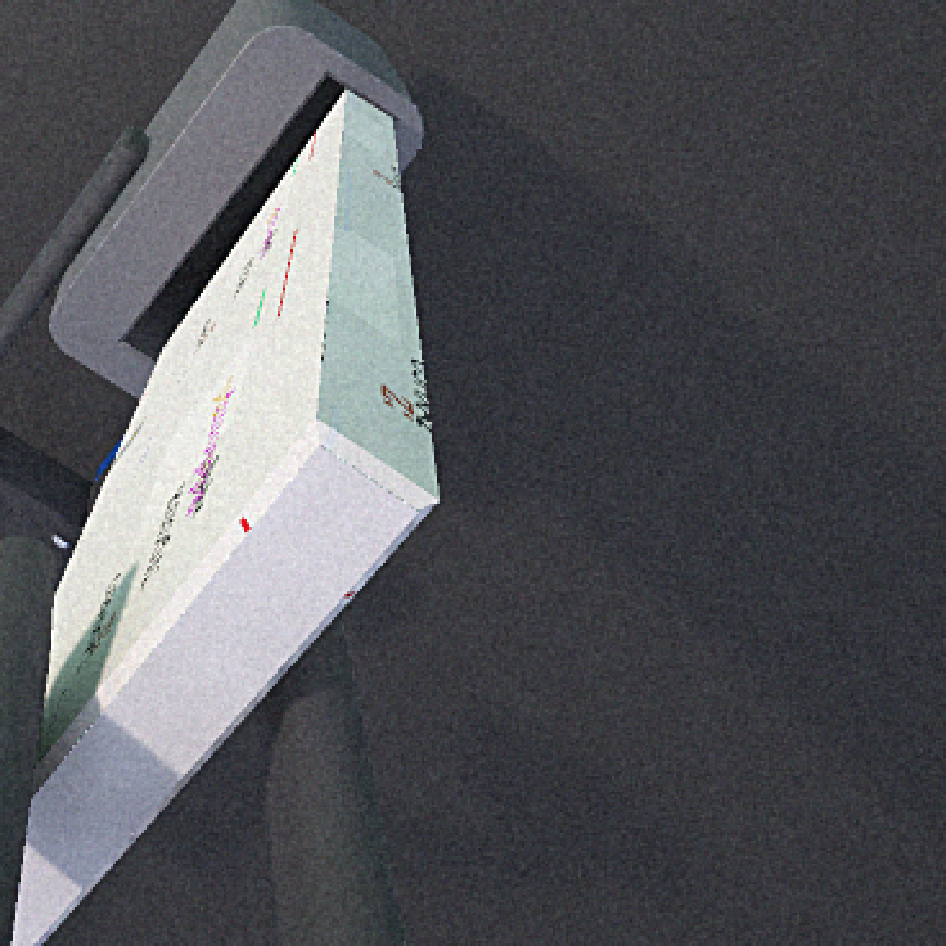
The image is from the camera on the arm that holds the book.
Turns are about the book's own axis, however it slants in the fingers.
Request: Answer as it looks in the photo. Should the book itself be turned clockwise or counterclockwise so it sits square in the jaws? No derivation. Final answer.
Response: counterclockwise
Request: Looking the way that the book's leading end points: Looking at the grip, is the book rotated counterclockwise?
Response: no
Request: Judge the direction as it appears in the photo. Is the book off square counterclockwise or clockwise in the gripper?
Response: clockwise
